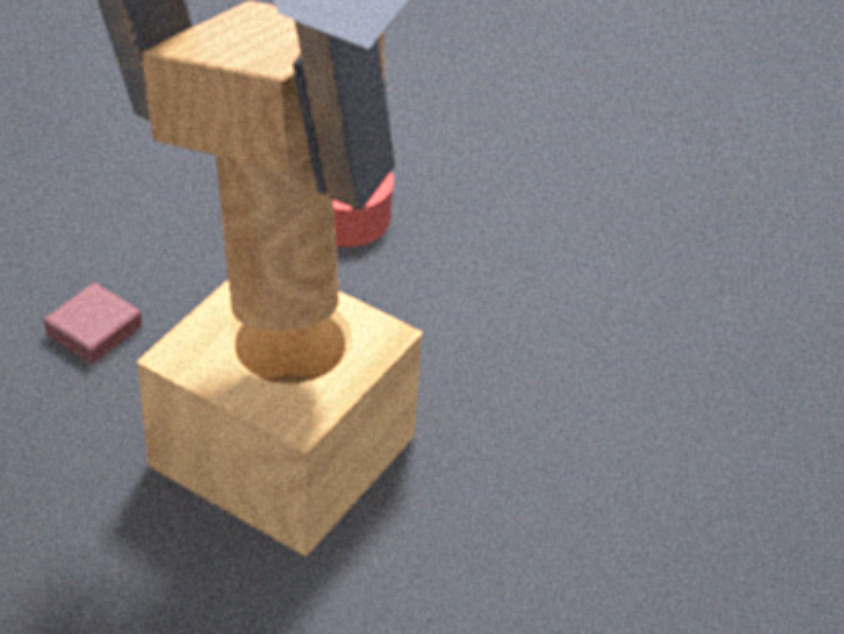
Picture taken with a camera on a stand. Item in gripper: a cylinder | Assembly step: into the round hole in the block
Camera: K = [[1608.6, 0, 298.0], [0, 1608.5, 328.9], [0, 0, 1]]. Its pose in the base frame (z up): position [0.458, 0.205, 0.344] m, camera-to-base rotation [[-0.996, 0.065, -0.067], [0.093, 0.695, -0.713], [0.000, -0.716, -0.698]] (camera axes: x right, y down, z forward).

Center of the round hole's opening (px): [290, 338]
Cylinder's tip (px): [285, 303]
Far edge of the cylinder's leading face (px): [285, 278]
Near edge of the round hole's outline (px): [290, 379]
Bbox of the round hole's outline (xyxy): [233, 300, 346, 379]
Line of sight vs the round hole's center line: 45 deg
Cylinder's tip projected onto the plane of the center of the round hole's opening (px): [285, 369]
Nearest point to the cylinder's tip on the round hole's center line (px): [289, 273]
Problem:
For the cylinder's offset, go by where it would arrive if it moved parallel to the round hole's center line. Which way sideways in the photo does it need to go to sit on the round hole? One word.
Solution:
right
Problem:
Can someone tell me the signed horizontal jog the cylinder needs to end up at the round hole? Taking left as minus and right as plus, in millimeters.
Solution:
+1 mm
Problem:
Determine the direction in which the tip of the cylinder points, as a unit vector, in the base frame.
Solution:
[-0.04, 0.26, -0.96]
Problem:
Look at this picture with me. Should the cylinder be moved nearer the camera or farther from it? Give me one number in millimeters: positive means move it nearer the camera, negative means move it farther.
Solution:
-10 mm
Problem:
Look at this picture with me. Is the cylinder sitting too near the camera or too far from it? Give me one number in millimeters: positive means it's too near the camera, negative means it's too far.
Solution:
+10 mm
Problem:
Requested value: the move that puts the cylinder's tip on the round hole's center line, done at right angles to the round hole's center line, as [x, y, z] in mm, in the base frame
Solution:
[-2.0, -9.9, 0.0]
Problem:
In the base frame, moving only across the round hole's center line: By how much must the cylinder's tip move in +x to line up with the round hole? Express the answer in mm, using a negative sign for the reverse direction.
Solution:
-2
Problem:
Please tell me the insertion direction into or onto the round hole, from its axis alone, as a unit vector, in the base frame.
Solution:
[0.00, 0.00, -1.00]
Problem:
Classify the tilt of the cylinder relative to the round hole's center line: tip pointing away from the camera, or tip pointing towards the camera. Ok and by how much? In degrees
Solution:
Towards, 15 deg
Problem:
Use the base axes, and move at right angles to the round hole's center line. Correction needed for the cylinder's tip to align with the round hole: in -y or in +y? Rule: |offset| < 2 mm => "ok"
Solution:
-y
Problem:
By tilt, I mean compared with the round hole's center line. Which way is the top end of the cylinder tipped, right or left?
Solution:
It's tipped left.
